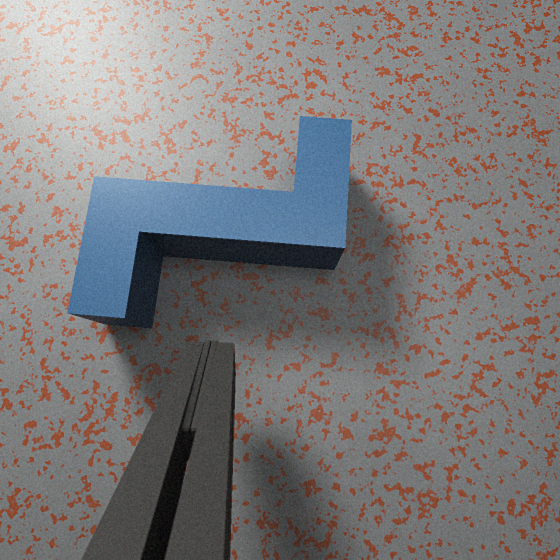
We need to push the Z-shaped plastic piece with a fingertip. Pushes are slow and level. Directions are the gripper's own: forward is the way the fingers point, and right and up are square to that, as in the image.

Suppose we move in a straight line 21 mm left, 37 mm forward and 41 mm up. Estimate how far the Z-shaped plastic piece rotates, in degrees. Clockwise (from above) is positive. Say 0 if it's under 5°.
25

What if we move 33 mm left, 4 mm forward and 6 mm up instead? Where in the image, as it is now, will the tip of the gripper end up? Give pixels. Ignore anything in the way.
(106, 329)
